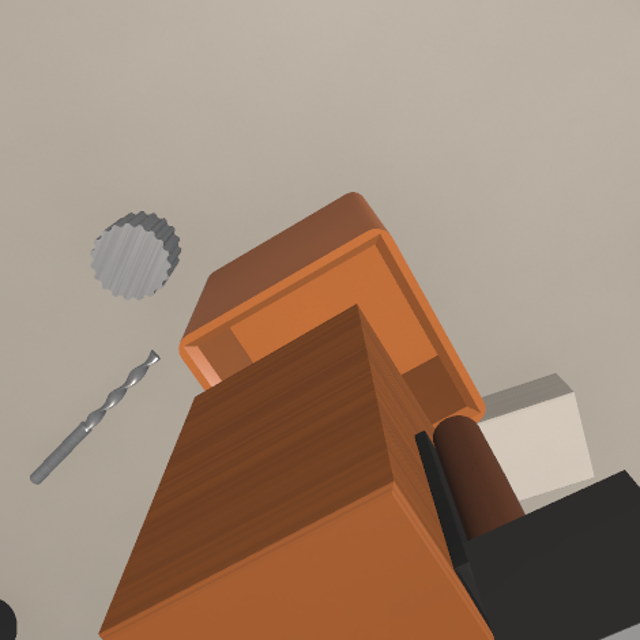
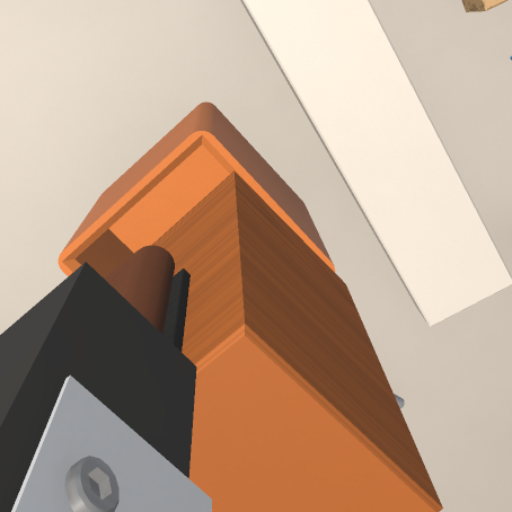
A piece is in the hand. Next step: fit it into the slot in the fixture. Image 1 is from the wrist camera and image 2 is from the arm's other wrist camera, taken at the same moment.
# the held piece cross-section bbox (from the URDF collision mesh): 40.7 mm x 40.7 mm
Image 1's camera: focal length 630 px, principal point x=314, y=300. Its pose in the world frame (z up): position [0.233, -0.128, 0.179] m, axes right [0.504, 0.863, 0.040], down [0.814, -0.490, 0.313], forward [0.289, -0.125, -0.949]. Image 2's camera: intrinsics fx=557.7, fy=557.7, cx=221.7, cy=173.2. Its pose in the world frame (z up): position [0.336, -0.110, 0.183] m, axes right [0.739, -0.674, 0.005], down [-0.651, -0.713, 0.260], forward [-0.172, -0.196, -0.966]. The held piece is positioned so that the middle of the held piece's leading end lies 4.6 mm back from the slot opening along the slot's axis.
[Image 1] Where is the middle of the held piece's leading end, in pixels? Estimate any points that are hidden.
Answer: x=323, y=422
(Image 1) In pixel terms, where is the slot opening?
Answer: x=336, y=380
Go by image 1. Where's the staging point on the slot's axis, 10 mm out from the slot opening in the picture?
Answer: x=339, y=401
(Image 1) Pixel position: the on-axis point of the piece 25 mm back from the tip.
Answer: x=325, y=489
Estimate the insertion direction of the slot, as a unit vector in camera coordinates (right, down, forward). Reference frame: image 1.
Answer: [-0.04, -0.31, 0.95]
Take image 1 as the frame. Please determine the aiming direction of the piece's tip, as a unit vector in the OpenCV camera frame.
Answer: [0.00, -0.30, 0.95]
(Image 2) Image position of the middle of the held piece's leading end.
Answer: x=230, y=279
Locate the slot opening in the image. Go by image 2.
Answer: x=197, y=267
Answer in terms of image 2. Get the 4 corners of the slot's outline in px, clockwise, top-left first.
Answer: x=72, y=262, x=201, y=146, x=320, y=272, x=193, y=375
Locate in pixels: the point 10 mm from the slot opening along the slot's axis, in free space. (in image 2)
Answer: x=195, y=284
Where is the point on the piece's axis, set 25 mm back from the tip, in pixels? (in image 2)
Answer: x=232, y=337
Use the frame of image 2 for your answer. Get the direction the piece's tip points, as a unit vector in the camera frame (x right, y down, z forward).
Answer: [0.00, -0.30, 0.95]
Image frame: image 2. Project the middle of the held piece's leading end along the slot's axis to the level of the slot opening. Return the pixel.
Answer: x=230, y=271
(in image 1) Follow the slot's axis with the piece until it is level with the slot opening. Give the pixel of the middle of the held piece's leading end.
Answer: x=322, y=412
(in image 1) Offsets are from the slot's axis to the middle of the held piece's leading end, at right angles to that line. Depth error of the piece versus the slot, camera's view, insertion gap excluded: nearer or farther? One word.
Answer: farther
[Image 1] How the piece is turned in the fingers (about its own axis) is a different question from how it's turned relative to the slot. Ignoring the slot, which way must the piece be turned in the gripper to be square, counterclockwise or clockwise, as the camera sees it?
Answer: It must be turned clockwise in the gripper.
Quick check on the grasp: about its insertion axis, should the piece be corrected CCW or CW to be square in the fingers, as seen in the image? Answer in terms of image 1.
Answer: CW
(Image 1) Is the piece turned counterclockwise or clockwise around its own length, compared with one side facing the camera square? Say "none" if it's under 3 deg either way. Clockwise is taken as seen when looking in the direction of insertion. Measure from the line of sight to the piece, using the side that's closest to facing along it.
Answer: counterclockwise
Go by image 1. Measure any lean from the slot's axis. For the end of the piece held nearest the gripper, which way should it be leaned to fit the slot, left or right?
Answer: right
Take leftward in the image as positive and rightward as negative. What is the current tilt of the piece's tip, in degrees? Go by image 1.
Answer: -2°
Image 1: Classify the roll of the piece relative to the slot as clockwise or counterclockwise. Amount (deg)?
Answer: 1 deg counterclockwise
